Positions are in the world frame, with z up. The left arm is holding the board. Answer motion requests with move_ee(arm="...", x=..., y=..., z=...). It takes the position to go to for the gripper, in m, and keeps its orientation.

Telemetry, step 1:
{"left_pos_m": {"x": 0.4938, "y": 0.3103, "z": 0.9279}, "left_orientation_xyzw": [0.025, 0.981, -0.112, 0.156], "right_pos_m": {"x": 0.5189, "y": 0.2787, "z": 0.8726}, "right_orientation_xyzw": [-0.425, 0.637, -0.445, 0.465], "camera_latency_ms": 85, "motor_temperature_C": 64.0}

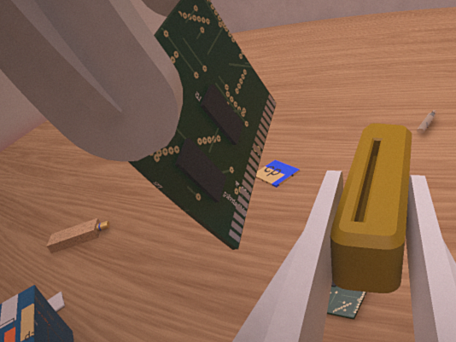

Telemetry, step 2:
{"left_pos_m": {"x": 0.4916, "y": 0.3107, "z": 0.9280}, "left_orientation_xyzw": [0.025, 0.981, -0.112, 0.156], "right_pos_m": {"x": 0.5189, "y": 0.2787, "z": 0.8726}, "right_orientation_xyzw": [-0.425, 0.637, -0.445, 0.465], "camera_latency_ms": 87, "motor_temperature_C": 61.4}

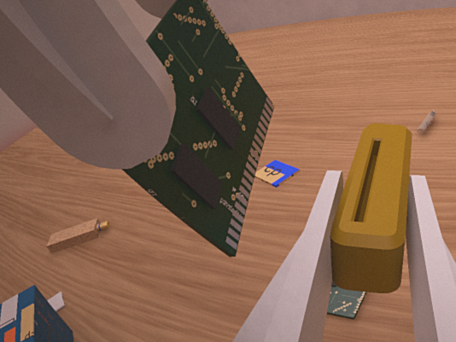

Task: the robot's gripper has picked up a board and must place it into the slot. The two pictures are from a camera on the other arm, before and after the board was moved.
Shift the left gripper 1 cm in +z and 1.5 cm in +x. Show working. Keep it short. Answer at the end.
Now at {"x": 0.4916, "y": 0.3107, "z": 0.9280}
Move by {"x": 0.0150, "y": 0.0000, "z": 0.0100}
x: 0.4916 + 0.0150 = 0.5066
y: 0.3107 + 0.0000 = 0.3107
z: 0.9280 + 0.0100 = 0.9380
=> move_ee(arm="left", x=0.5066, y=0.3107, z=0.9380)
